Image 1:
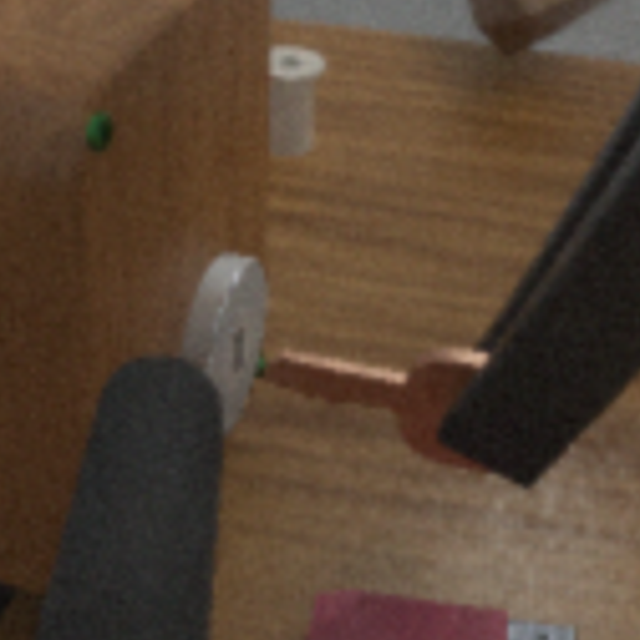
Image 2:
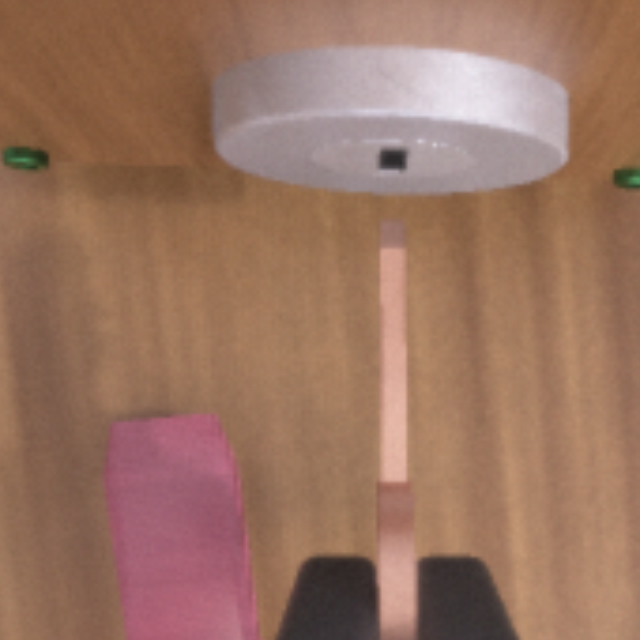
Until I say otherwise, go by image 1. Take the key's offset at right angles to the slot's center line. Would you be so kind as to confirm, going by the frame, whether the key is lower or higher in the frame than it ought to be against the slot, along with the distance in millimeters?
Lower, 2.2 mm
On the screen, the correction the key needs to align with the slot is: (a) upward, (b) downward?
(a) upward
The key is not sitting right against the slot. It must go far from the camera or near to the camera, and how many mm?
Near to the camera, by 1.8 mm.
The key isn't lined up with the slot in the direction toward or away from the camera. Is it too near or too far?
Too far
